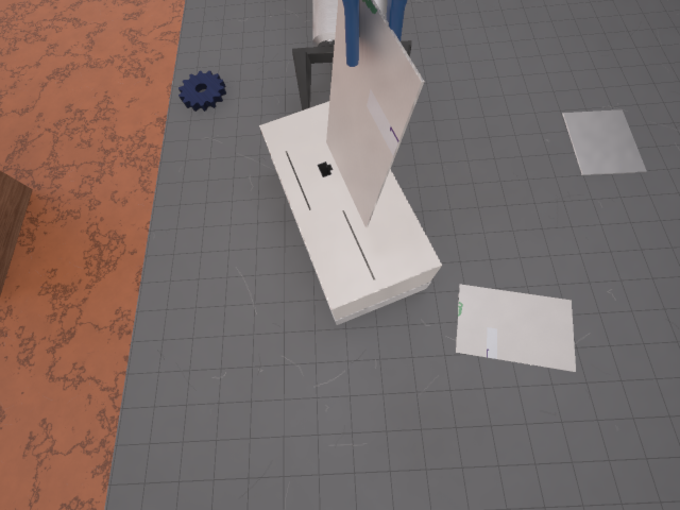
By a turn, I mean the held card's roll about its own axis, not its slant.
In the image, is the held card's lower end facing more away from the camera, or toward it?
Away
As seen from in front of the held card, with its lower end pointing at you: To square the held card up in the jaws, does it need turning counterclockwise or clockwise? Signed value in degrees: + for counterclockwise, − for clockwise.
+24
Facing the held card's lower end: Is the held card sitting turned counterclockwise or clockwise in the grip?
Clockwise
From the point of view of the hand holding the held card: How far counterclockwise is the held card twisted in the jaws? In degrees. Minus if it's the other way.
+24
